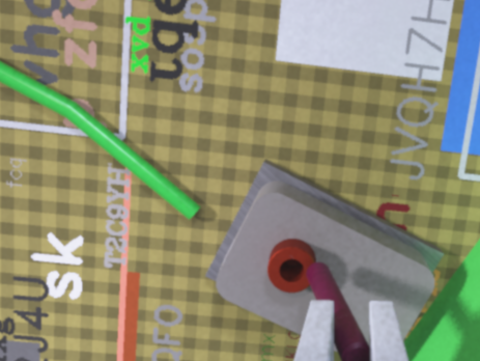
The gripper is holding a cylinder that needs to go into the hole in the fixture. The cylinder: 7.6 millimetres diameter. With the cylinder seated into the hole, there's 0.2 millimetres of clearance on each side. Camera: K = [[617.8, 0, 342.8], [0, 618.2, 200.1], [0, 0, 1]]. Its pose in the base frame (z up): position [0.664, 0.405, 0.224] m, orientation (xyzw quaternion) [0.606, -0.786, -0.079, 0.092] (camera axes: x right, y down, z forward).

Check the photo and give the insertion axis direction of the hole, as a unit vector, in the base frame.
[0.00, 0.00, -1.00]

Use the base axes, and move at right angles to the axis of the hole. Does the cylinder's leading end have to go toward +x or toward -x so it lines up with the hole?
+x
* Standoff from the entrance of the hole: 2.1 mm
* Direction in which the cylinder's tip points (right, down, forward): [-0.21, -0.26, 0.94]
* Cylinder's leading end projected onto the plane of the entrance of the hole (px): (317, 269)
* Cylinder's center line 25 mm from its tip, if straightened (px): (318, 303)

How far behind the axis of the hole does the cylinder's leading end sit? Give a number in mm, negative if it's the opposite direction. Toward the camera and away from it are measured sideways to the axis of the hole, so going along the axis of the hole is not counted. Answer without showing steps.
-0.5
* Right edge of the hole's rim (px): (304, 271)

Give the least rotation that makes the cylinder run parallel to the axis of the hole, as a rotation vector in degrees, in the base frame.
[-9, 4, 0]
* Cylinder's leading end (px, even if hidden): (317, 272)

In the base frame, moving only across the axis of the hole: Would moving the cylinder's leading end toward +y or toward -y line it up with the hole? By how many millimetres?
8.1 mm +y

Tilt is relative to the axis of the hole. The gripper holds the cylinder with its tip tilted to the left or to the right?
The tip is tilted to the left.

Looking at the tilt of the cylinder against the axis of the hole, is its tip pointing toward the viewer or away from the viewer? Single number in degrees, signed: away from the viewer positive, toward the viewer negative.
-1.3

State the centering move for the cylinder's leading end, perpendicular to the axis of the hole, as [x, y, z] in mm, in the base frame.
[1.9, 8.1, 0.0]
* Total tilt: 9.6°
